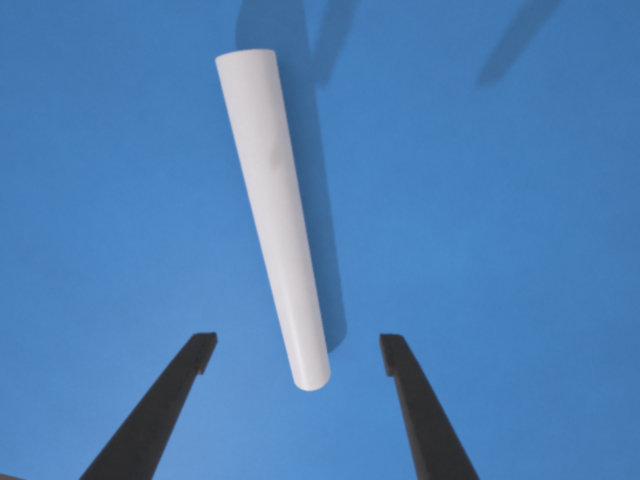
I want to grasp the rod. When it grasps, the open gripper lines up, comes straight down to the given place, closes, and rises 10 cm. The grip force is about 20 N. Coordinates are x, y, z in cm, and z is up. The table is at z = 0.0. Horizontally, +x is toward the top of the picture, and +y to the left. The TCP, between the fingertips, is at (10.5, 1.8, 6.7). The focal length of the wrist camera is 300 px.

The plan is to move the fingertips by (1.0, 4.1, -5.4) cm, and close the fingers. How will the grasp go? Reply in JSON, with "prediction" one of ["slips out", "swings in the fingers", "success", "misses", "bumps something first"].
{"prediction": "bumps something first"}

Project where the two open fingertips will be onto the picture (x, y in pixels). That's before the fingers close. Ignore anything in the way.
(174, 253) and (291, 254)

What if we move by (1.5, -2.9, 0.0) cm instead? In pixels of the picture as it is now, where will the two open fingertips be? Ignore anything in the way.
(286, 307) and (457, 308)

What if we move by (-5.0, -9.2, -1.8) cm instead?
(414, 388) and (540, 389)
